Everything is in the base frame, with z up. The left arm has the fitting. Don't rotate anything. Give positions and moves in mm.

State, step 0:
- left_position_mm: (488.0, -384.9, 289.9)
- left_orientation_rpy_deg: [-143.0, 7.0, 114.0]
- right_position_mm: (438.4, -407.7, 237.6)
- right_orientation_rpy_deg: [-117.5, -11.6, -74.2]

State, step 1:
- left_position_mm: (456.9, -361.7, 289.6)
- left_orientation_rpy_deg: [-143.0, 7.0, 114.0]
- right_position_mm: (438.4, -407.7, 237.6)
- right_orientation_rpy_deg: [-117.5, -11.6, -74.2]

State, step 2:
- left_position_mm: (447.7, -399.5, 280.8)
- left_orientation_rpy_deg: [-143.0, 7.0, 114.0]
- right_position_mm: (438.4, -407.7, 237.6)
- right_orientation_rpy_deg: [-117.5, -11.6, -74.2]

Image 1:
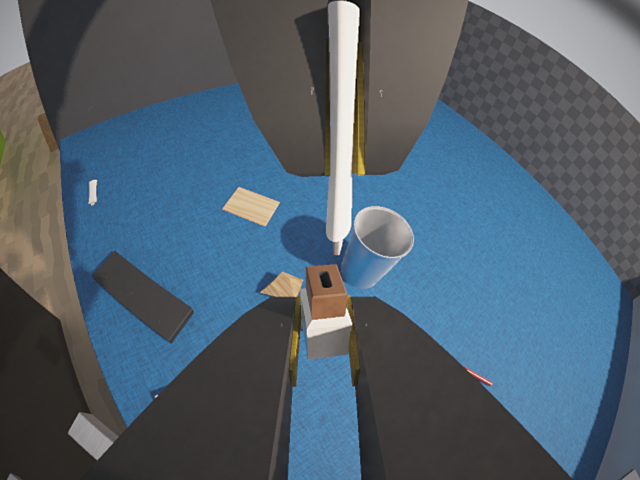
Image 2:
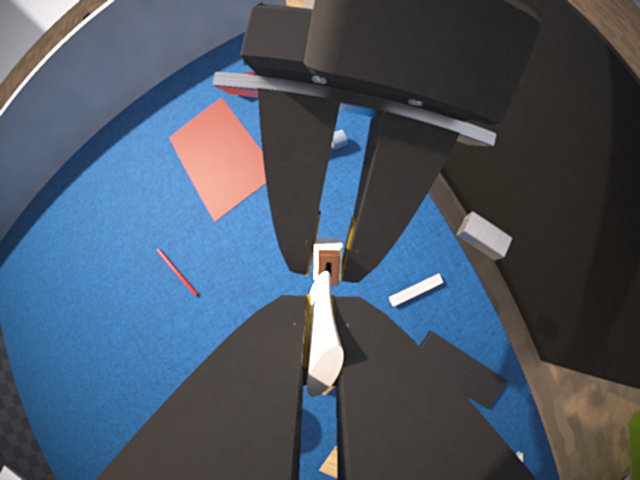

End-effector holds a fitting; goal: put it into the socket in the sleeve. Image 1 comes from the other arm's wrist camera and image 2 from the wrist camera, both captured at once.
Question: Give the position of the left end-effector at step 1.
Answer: (456.9, -361.7, 289.6)
